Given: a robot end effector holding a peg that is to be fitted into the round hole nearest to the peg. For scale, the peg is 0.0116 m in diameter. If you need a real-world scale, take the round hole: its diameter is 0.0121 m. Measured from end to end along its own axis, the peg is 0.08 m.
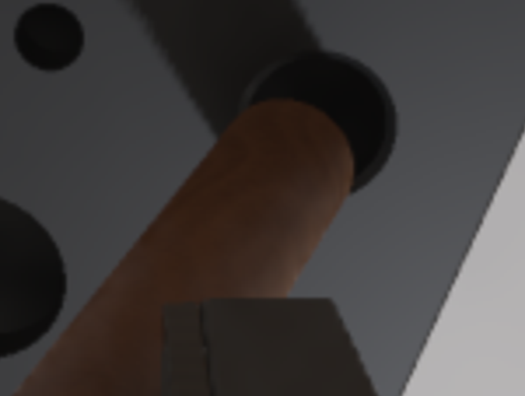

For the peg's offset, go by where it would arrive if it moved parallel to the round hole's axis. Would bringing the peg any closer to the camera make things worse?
No
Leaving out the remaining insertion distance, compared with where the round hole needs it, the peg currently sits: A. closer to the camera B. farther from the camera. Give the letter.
B
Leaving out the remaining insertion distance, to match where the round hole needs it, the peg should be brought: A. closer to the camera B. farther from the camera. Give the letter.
A
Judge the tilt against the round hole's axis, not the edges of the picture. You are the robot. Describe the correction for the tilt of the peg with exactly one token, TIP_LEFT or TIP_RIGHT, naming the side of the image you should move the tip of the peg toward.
TIP_LEFT
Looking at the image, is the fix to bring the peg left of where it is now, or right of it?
The fix is to bring it right.
